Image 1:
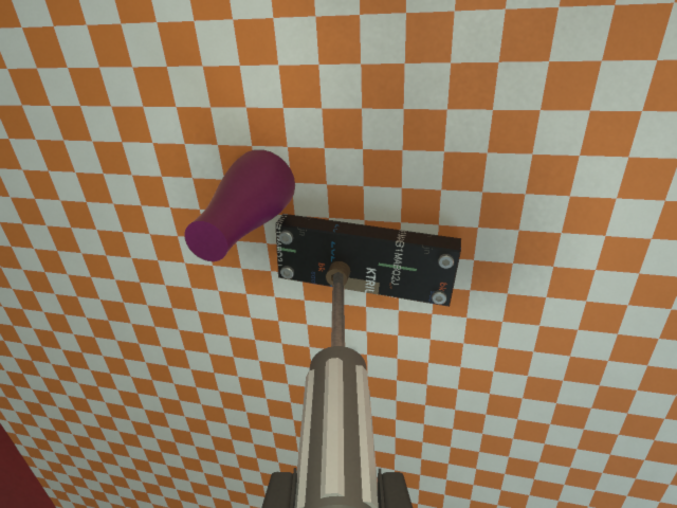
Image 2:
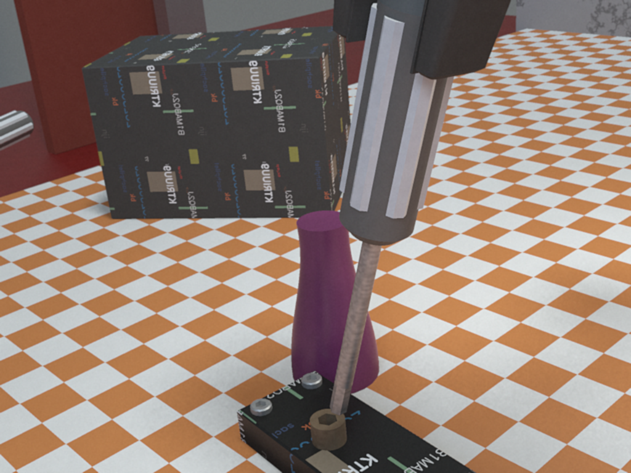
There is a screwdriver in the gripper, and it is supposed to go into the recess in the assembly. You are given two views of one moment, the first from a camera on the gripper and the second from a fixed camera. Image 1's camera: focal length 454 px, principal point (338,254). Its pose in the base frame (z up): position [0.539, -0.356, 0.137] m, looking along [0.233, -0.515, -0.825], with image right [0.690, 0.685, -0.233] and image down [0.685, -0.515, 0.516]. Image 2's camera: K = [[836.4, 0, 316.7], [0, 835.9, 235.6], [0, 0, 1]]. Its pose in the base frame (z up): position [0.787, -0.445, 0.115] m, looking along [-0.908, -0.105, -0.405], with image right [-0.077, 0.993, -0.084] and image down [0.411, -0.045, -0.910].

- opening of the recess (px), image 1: (336,278)
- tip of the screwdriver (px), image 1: (338,276)
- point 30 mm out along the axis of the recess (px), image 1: (318,320)
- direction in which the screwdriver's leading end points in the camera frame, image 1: [0.00, -0.45, 0.89]
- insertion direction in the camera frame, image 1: [0.23, -0.52, 0.82]
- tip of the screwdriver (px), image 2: (337,410)
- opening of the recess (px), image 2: (327,419)
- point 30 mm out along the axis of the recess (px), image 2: (318,327)
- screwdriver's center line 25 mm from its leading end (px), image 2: (352,339)
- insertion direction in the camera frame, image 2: [0.08, 0.91, 0.41]
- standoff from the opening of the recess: 2.3 mm
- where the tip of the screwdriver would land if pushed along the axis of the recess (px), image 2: (338,416)
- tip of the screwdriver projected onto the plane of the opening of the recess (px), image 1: (339,273)
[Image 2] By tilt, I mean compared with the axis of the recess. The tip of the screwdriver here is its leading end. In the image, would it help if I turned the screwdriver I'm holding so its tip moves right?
Yes
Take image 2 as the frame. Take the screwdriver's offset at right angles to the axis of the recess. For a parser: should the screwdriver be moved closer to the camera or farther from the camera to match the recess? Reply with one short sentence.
It should be moved closer to the camera.
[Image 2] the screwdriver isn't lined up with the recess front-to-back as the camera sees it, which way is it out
back, away from the camera
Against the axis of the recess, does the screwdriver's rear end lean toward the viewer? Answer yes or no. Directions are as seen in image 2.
yes
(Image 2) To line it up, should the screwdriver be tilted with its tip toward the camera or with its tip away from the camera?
Tilt it 7° with its tip toward the camera.
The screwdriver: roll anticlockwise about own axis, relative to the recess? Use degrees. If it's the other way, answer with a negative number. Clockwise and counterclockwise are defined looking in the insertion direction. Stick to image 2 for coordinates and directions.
2
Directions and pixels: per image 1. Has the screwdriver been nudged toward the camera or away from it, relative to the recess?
Toward it
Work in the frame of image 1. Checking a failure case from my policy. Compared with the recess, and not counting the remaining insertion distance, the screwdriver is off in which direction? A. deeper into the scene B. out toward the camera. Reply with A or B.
B
